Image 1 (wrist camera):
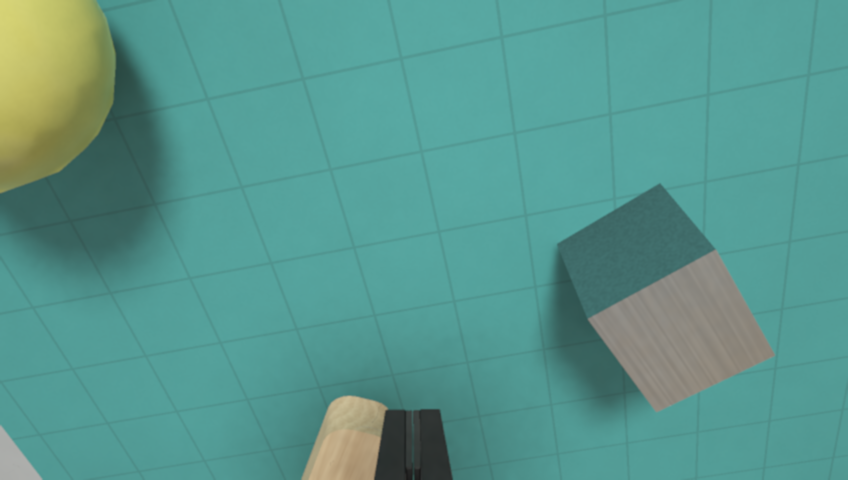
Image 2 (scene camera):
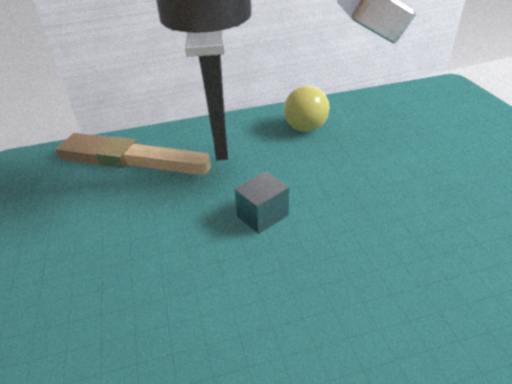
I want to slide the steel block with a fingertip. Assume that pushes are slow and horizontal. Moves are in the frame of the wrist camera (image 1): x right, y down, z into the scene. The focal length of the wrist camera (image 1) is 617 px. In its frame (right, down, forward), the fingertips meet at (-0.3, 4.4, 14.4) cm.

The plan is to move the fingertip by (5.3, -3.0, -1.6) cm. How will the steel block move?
It slides, and turns clockwise by about 35° (seen from above).

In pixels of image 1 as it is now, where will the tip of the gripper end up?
(666, 303)

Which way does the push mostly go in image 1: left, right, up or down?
right

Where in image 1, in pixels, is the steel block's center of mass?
(658, 295)

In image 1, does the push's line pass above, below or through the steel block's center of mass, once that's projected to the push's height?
Above it
